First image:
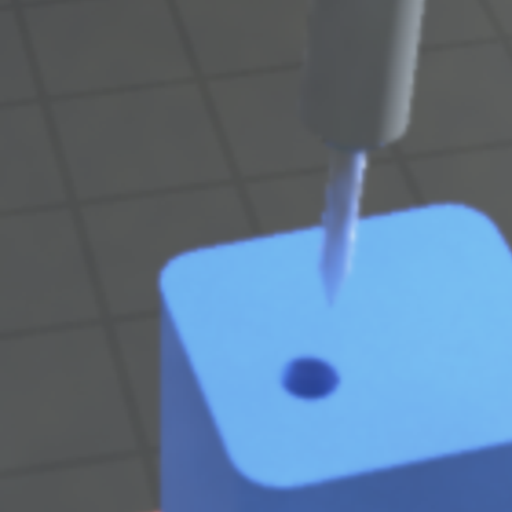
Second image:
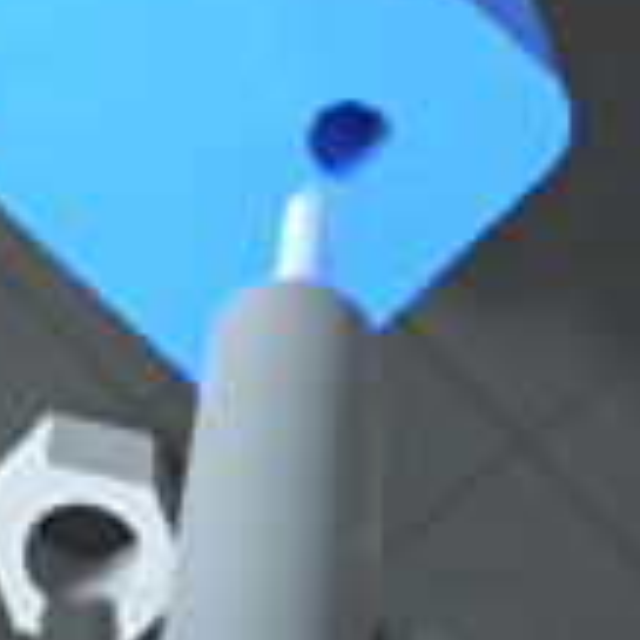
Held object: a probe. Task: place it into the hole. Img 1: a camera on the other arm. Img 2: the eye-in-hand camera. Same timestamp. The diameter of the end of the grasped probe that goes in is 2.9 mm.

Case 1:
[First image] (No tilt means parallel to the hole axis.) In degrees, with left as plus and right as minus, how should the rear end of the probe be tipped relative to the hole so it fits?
+3°

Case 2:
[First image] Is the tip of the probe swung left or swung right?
It's swung left.

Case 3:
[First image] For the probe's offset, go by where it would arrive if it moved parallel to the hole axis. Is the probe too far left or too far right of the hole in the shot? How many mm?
Right, 2 mm

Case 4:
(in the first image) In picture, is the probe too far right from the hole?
Yes

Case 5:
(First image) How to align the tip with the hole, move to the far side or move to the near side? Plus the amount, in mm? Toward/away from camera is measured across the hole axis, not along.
Near side, 2 mm

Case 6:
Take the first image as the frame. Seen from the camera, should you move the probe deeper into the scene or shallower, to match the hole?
Shallower

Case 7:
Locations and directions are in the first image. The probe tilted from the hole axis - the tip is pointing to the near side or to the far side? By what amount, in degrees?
Near side, 5°
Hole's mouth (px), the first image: [309, 378]
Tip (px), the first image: [329, 305]
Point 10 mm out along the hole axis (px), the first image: [312, 299]
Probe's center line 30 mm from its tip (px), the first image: [361, 36]
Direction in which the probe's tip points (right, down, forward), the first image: [-0.04, 0.88, 0.48]
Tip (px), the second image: [314, 185]
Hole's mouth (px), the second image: [351, 141]
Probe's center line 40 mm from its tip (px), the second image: [277, 550]
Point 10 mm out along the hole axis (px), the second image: [361, 214]
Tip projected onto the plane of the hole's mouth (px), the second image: [308, 134]
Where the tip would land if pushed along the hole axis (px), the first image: [326, 362]
